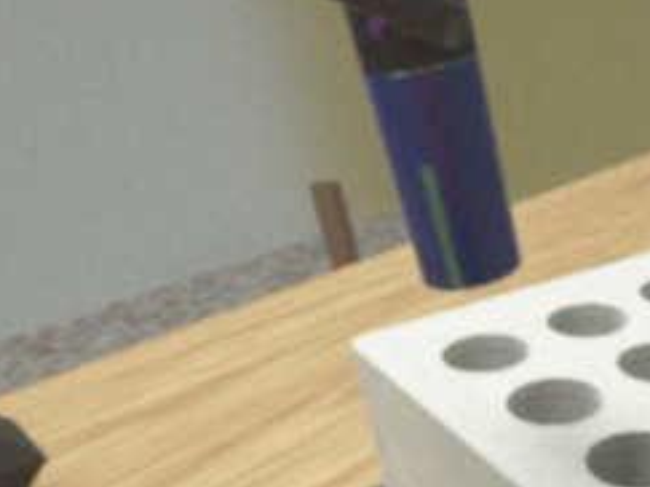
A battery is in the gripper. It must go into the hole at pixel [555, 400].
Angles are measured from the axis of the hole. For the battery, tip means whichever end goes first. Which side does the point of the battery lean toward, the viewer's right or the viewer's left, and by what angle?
The viewer's right, 7°
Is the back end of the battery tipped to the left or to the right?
left
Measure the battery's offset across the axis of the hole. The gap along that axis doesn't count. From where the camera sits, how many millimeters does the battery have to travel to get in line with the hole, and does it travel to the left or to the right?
10.3 mm, to the right
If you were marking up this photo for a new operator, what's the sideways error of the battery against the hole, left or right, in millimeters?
Left, 10.3 mm
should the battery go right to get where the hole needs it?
yes
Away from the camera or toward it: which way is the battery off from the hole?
toward
